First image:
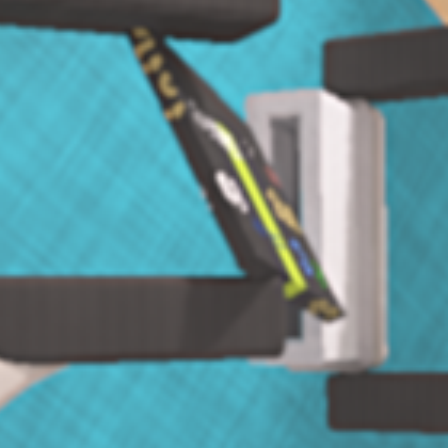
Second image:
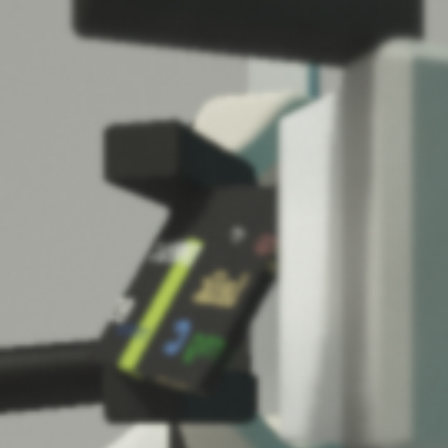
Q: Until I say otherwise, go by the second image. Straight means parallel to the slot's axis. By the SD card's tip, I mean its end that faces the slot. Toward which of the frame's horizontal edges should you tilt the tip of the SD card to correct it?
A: Toward the top edge

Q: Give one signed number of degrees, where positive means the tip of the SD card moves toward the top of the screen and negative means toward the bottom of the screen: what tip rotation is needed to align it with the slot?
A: 9

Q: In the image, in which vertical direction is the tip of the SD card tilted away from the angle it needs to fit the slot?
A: Down

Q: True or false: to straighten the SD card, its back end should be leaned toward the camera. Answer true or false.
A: false

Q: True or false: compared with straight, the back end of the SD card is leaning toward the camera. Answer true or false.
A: true

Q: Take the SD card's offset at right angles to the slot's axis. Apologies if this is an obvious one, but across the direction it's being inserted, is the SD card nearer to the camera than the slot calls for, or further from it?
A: nearer

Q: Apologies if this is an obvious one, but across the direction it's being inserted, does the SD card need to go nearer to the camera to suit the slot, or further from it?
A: further

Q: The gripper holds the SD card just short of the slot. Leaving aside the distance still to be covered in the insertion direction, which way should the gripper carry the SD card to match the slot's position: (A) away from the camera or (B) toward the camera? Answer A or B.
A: A
